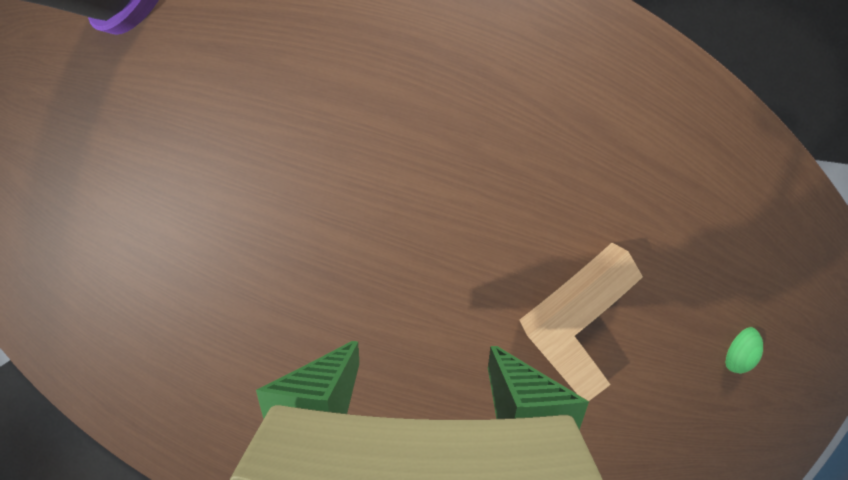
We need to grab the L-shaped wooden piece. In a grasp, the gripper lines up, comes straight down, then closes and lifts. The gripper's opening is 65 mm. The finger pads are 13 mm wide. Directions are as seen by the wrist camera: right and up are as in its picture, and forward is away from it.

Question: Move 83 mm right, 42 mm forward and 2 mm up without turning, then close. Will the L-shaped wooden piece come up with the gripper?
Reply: Yes

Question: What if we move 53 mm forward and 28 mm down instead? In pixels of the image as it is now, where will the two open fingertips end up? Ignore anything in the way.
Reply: (374, 368) and (473, 371)

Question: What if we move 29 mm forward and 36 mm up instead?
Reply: (366, 277) and (481, 280)

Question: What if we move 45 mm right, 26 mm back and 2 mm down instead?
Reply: (453, 376) and (593, 371)

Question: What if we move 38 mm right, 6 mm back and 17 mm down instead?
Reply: (434, 389) and (560, 386)

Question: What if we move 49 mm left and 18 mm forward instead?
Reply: (282, 337) and (394, 346)

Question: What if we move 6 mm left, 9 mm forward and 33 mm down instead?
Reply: (354, 403) and (472, 408)
